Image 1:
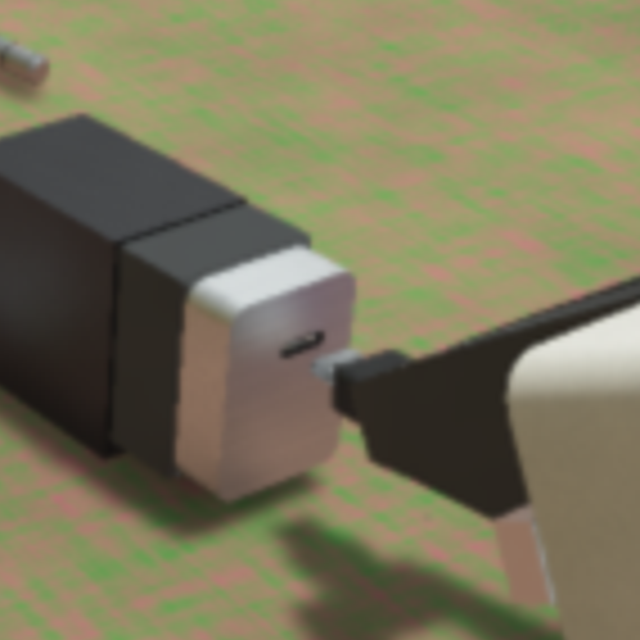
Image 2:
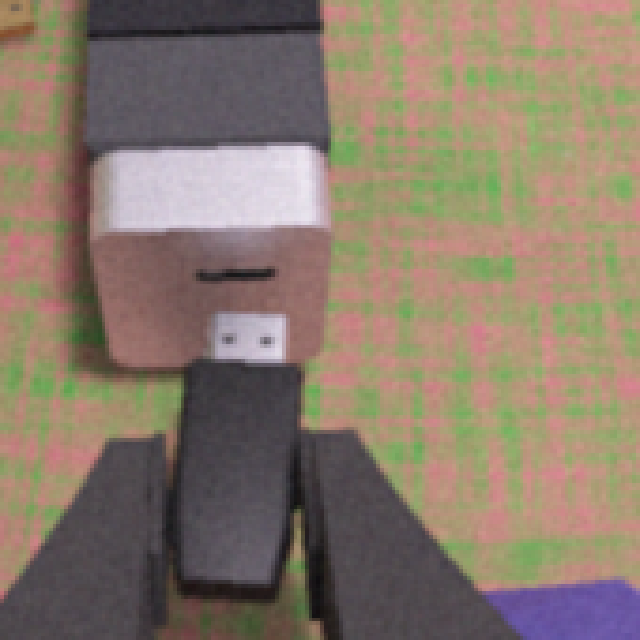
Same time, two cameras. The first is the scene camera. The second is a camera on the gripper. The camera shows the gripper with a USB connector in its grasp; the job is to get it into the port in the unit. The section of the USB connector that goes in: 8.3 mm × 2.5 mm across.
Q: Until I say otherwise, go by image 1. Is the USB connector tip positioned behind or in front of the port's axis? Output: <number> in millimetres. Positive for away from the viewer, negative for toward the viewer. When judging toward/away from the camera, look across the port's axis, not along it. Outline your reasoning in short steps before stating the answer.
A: Image 1: leading end at (332, 360), port at (302, 344)
Image 2: leading end at (249, 319), port at (235, 274)
Let g be the gap along the axis, d the offset away from image 1's camera, and s the offset downward in image 1
s ≈ -0.1 mm
In image 1 it looks 4.8 mm out along the axis: 0.79 g + 0.62 d = 4.8
In image 2 it looks 1.2 mm across the axis (right is positive): 0.79 d - 0.62 s = 1.2
Solving: g = 4.9 mm, d = 1.4 mm
Final answer: 1.4
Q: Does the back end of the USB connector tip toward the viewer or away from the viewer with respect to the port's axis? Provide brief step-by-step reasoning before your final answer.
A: If it were straight, the USB connector would be seen about 53° from end-on
It's seen about 45° from end-on
Its back end leans 53 - 45 = 8° toward the viewer, so its leading end points away from the viewer
Final answer: toward
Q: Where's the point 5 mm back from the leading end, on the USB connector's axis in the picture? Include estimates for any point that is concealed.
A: (354, 373)
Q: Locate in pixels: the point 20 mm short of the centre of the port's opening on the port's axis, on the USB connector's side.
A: (402, 402)
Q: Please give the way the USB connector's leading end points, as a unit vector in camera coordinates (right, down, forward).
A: [-0.43, -0.37, 0.82]
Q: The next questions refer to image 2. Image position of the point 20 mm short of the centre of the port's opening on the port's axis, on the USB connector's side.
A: (242, 449)
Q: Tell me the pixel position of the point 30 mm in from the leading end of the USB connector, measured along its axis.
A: (226, 587)
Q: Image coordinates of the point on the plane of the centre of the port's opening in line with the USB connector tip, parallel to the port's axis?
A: (247, 277)
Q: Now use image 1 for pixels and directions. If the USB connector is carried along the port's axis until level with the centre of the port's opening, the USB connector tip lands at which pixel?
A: (308, 346)
